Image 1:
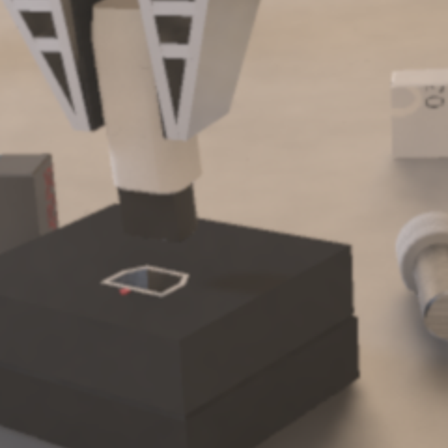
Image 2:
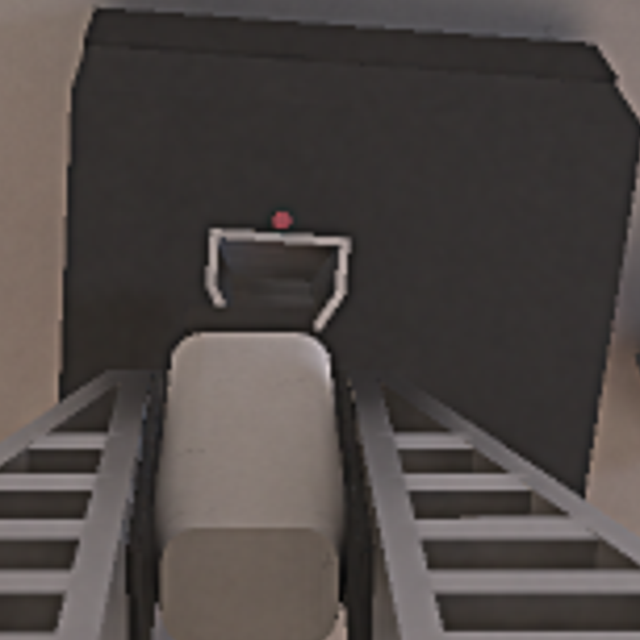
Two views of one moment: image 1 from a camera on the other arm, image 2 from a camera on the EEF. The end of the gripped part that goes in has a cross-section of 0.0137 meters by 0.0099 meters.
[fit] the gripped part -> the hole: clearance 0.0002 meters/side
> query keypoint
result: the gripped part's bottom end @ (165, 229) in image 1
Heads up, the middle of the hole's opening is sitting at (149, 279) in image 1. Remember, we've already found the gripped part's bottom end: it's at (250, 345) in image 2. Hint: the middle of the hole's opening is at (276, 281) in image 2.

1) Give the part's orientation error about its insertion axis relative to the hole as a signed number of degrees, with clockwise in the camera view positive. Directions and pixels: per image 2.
-4.1°
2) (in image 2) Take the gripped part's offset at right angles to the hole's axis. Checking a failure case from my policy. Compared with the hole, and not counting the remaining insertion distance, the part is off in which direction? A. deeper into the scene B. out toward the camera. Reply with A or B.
A
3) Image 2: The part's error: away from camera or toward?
Away from the camera.
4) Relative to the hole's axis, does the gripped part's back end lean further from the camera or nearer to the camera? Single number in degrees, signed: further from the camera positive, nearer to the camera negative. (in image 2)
-5.2
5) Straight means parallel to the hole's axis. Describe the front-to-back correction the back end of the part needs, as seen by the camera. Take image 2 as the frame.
Leaning away from the camera
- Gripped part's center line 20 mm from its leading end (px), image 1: (152, 139)
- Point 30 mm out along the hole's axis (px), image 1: (138, 141)
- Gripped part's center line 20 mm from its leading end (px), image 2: (250, 426)
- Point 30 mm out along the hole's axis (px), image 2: (278, 415)
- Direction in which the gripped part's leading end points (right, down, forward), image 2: [-0.01, -0.22, 0.98]
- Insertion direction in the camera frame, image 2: [0.00, -0.31, 0.95]
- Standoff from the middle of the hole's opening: 0.011 m
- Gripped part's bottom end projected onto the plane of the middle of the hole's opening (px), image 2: (251, 302)
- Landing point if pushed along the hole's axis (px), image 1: (168, 277)
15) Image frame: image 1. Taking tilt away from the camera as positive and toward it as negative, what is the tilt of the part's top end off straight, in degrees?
-4.0°
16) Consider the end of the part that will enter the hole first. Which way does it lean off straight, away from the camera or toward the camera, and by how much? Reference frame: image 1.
Away from the camera, 4.0°
